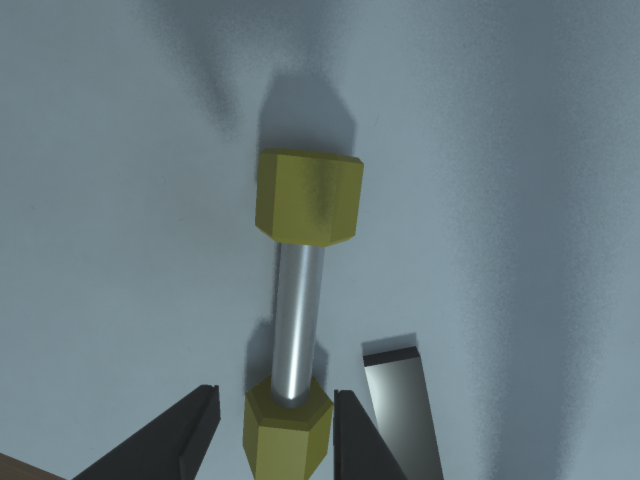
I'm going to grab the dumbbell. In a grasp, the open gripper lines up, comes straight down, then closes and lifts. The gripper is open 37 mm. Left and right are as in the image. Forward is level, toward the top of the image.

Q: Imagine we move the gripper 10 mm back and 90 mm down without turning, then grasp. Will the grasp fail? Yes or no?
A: No
